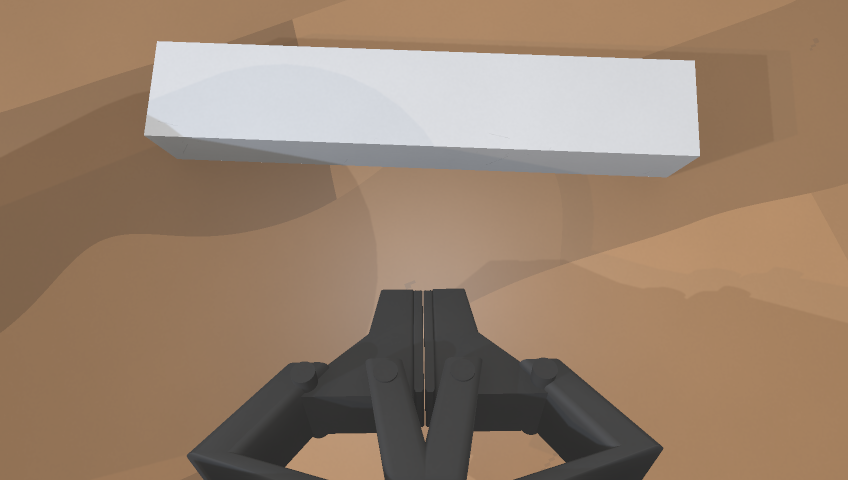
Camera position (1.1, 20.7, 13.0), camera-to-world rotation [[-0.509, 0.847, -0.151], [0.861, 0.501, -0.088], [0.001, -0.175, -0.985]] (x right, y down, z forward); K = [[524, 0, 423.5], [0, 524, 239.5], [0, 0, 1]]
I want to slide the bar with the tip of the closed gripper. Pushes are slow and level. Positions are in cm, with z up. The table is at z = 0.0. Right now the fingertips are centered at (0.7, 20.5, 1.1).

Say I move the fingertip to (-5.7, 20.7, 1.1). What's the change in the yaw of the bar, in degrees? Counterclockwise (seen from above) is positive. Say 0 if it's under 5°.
18

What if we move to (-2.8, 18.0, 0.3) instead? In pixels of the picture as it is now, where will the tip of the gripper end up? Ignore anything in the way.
(406, 144)

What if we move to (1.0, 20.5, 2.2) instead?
(415, 320)
